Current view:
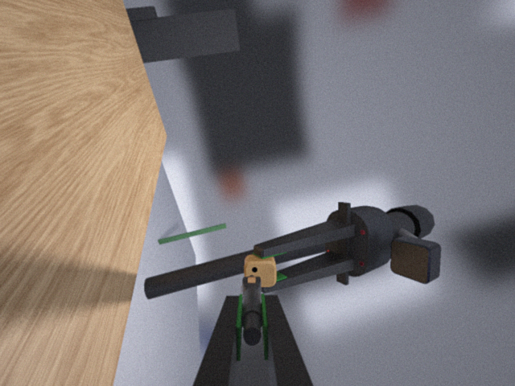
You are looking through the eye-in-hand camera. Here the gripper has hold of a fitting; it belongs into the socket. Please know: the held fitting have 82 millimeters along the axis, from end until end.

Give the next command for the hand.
Swing the fitting's tail end 11° away from the viewer, pivoting on its tip. Shift the fitting 2 mm to the right. Then guide it straight in.
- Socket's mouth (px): [254, 269]
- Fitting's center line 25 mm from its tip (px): [251, 288]
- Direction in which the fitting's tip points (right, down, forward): [-0.02, 0.10, 0.99]
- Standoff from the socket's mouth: 14 mm
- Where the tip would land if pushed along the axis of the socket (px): [251, 269]
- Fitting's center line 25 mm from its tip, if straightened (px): [251, 296]
